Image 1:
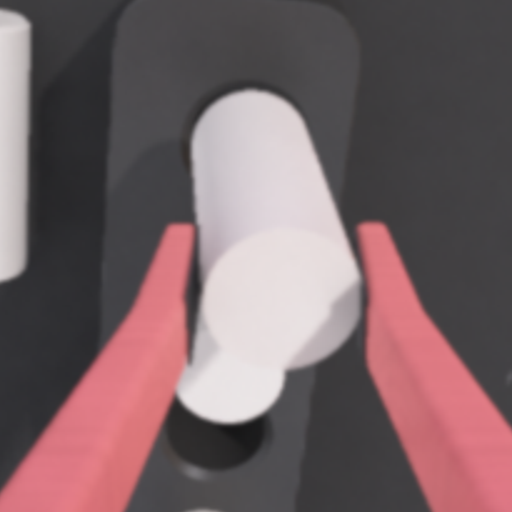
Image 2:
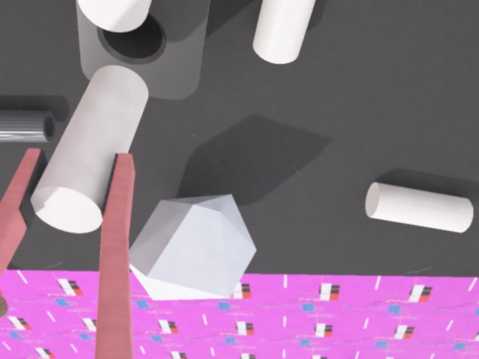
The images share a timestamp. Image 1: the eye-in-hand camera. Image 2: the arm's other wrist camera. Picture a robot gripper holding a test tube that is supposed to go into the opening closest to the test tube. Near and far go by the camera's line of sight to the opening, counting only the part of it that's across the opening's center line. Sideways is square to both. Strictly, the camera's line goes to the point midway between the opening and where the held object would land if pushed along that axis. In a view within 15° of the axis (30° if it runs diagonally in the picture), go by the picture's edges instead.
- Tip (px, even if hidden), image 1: (250, 146)
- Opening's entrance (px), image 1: (246, 144)
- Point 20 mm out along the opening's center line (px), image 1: (246, 179)
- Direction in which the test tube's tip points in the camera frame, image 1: [-0.07, -0.46, 0.88]
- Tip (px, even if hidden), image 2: (120, 87)
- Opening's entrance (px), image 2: (131, 36)
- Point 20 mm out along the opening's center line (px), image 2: (121, 70)
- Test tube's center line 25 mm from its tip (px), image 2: (100, 134)
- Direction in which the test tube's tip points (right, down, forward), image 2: [0.12, -0.73, 0.68]
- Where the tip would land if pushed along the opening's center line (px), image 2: (132, 51)
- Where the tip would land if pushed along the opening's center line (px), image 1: (249, 111)
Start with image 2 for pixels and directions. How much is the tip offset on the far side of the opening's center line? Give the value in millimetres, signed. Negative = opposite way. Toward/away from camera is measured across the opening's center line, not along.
6
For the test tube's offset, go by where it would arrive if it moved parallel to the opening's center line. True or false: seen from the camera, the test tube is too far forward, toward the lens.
False
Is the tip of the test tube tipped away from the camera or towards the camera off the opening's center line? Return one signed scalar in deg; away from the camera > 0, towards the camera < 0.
0.9
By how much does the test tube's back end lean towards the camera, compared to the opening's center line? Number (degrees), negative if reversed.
0.9
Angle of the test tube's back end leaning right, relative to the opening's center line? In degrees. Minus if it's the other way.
-4.3
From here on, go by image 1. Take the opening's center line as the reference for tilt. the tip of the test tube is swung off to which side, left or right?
left
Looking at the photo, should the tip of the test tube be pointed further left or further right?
It should be pointed further right.
